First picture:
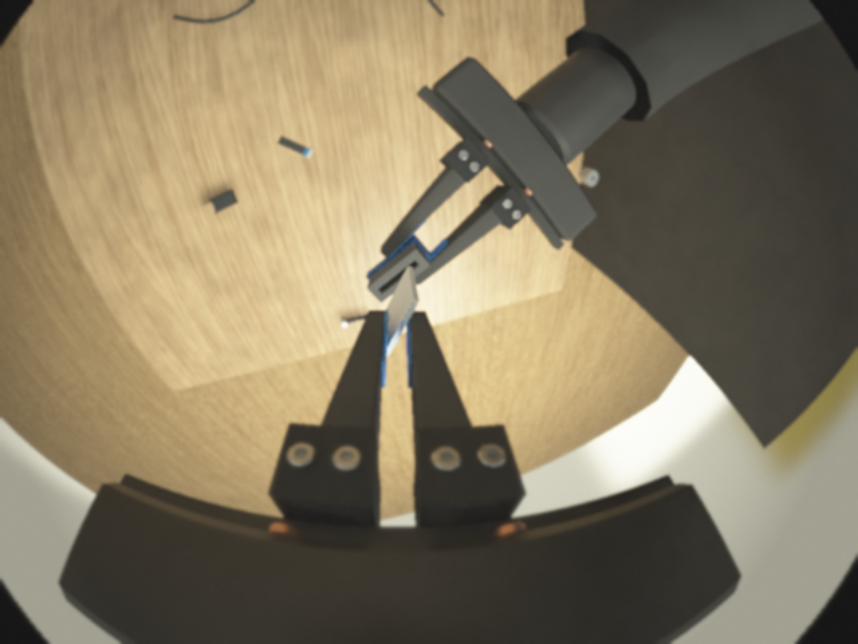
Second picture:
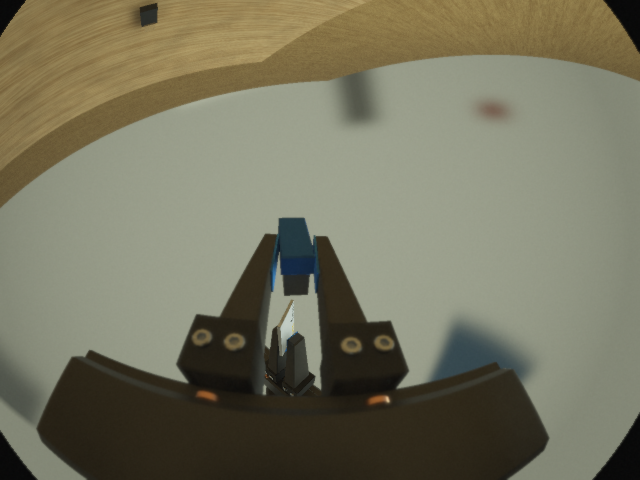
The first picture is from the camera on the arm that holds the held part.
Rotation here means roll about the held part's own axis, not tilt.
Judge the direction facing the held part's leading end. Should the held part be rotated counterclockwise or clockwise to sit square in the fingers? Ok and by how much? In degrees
clockwise, 24.5°
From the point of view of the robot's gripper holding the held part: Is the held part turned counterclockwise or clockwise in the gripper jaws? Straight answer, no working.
clockwise
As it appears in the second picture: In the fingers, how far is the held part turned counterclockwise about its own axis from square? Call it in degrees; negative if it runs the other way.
24.5
